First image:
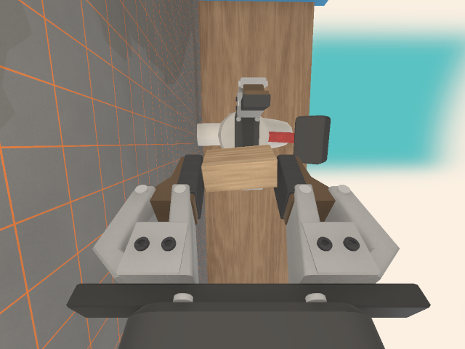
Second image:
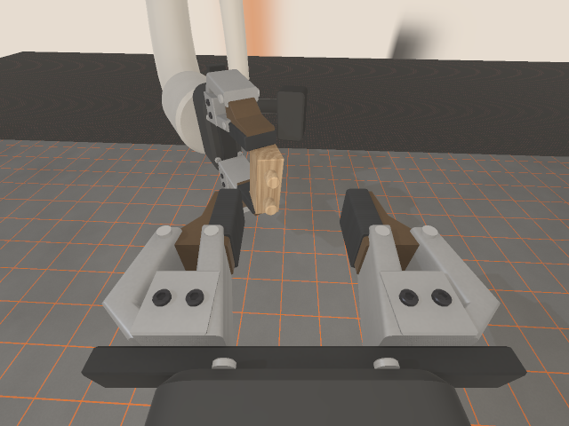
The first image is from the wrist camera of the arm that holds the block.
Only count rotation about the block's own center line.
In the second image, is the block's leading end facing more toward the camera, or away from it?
toward
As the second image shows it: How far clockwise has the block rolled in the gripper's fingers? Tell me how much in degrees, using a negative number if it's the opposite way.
+5.6
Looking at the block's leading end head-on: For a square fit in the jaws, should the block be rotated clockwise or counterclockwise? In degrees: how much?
5.6 deg counterclockwise
